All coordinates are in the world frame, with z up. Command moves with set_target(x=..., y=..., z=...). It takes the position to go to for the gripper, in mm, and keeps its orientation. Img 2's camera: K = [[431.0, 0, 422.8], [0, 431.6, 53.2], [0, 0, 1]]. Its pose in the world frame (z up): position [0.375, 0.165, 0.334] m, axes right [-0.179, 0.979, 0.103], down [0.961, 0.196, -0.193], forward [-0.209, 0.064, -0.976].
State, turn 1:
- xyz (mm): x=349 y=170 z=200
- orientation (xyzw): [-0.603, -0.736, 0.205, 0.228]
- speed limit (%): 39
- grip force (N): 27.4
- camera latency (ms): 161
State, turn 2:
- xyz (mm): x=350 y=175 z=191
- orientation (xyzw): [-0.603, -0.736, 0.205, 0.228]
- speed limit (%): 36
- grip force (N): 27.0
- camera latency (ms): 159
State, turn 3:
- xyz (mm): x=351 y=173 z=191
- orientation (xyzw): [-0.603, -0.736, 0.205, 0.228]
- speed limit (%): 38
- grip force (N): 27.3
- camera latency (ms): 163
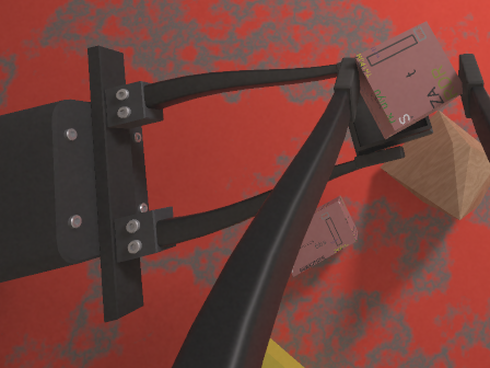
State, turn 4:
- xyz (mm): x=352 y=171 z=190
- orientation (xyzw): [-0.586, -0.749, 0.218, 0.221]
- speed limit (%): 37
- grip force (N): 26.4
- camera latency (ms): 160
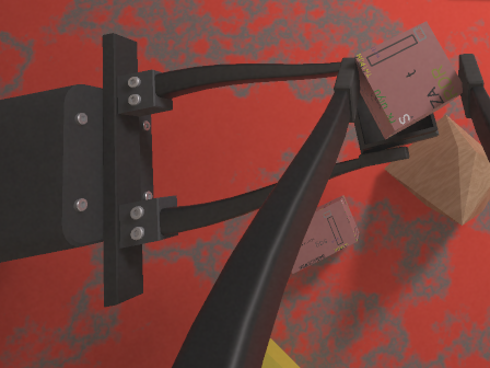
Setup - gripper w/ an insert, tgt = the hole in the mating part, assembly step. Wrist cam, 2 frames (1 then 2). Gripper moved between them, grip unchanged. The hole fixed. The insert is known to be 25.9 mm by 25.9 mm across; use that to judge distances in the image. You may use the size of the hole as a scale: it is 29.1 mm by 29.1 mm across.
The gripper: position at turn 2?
x=350 y=175 z=191

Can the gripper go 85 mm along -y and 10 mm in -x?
set_target(x=342, y=86, z=190)
